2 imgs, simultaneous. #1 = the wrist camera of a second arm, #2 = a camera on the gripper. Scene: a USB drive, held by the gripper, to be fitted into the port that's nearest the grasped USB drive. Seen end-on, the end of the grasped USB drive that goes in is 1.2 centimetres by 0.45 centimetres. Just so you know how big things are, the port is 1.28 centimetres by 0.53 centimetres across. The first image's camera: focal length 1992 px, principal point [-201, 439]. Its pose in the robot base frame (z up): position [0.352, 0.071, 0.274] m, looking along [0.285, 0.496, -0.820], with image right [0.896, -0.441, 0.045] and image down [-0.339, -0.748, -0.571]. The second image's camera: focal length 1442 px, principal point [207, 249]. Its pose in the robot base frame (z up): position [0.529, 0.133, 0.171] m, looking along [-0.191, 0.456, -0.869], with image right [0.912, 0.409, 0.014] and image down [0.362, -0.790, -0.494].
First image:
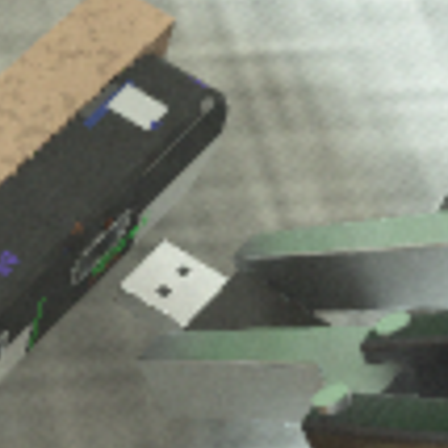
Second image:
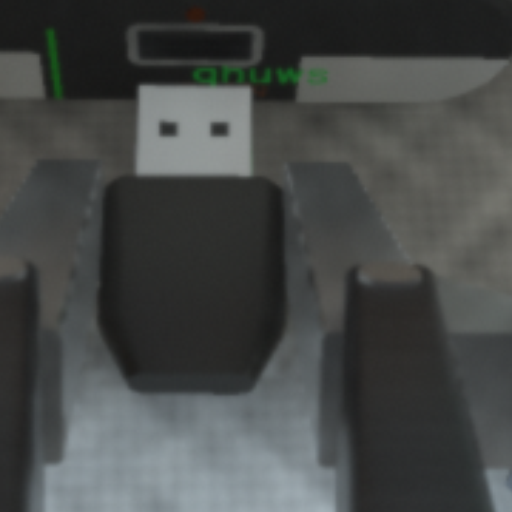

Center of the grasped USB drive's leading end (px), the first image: [139, 271]
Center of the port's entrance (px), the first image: [100, 247]
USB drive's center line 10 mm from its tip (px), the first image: [194, 305]
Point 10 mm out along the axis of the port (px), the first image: [155, 281]
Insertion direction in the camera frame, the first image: [-0.77, -0.55, 0.34]
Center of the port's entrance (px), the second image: [195, 45]
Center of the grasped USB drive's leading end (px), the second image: [194, 97]
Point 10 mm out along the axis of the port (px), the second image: [194, 120]
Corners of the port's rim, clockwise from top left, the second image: [135, 29], [254, 30], [252, 60], [137, 59]
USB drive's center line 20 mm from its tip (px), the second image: [192, 260]
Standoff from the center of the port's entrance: 7.1 mm
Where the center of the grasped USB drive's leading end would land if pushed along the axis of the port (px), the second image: [195, 44]
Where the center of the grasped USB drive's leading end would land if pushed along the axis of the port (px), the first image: [100, 246]
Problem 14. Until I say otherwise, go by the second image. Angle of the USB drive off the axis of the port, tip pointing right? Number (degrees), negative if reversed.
0
